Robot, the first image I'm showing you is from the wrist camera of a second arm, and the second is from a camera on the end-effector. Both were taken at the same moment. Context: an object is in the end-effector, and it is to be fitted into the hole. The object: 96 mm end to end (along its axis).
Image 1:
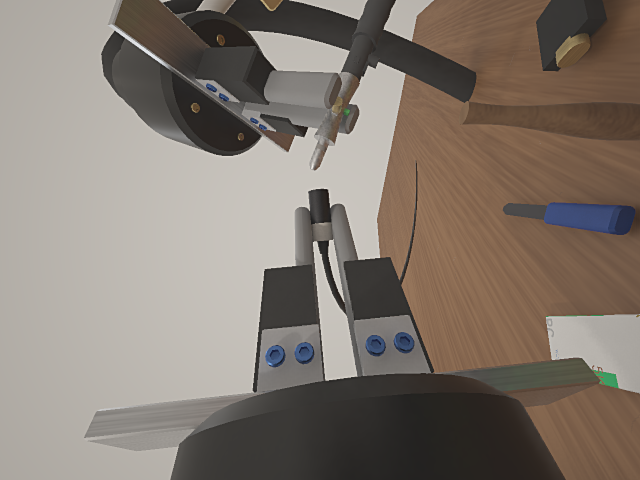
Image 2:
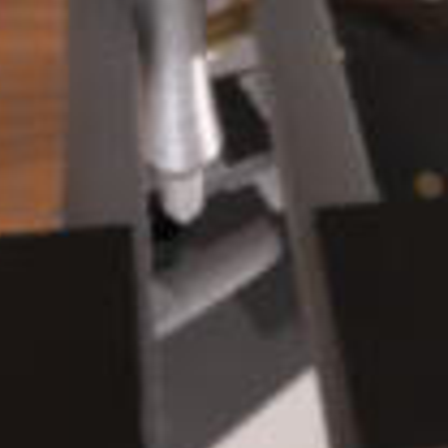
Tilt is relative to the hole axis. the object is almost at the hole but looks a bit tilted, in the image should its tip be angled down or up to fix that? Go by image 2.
its tip should be angled up.

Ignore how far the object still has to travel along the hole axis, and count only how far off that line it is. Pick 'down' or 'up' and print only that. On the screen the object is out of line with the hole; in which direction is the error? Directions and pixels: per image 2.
down

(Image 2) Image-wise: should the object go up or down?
Up

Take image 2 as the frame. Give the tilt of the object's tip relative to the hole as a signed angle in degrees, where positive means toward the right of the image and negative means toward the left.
+11°

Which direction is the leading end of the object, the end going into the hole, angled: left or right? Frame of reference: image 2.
right

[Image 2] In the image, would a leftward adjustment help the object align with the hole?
Yes

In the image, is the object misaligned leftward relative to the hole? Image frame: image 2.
No

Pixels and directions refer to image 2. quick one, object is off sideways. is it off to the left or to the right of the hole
to the right
